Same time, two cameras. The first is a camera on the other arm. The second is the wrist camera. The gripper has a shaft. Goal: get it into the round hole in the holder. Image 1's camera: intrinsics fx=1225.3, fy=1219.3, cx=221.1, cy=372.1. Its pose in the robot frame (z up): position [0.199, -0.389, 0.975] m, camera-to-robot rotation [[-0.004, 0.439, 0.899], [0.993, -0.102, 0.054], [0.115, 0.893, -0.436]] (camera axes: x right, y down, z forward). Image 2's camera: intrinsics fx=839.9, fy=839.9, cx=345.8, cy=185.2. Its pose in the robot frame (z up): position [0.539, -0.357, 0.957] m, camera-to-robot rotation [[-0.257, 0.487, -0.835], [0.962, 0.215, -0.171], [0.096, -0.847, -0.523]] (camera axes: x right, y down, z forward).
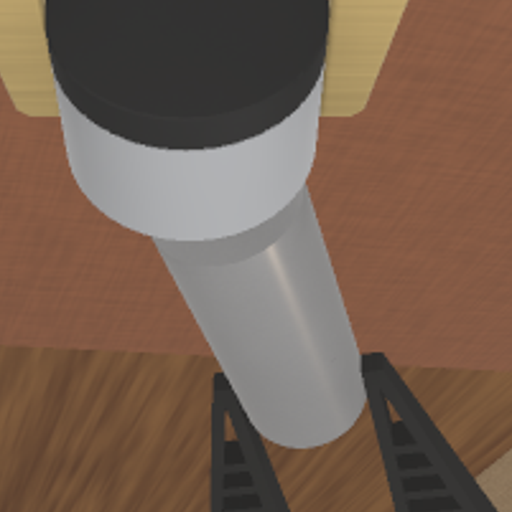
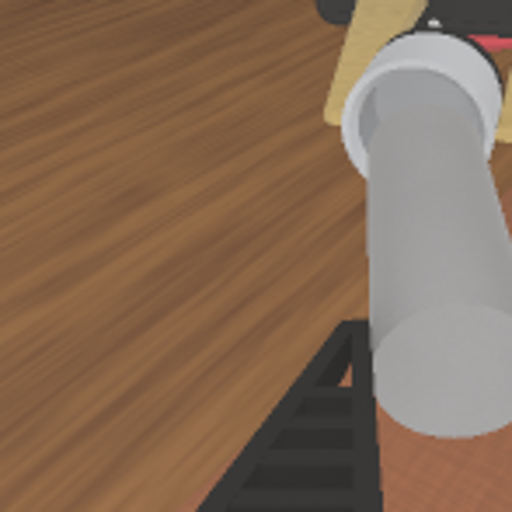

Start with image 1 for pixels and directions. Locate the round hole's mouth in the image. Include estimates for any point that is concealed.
(191, 137)
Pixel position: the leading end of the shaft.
(222, 195)
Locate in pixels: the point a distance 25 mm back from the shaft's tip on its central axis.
(255, 273)
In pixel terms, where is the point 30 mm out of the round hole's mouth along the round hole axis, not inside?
(195, 246)
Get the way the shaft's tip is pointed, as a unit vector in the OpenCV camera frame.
[-0.24, -0.44, -0.86]
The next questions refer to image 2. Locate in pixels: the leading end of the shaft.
(424, 157)
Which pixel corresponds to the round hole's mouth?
(415, 132)
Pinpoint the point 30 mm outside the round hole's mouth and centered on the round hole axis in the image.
(390, 188)
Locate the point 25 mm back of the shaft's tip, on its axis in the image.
(433, 211)
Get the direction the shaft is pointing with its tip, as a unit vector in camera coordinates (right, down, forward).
[0.01, -0.48, 0.88]
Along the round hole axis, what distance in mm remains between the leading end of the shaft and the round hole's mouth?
14.3 mm
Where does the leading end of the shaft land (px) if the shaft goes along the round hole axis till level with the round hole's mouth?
(435, 132)
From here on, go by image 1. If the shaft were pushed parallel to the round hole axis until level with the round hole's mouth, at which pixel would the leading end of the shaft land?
(222, 140)
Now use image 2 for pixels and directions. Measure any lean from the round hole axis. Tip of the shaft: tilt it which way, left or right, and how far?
13° to the right
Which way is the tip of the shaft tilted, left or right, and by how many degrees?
Left, 13 degrees
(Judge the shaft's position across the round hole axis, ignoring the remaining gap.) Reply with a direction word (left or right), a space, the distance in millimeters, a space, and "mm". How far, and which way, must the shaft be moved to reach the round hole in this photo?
left 4.4 mm
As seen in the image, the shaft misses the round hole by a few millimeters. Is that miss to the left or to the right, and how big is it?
To the right, 4.4 mm
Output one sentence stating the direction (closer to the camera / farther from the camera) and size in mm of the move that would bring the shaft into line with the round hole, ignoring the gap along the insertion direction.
Move it 2.1 mm farther from the camera.
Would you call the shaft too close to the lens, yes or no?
Yes
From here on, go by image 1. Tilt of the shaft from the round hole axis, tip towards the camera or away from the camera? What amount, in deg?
0°
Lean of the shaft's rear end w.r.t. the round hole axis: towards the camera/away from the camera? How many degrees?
0°
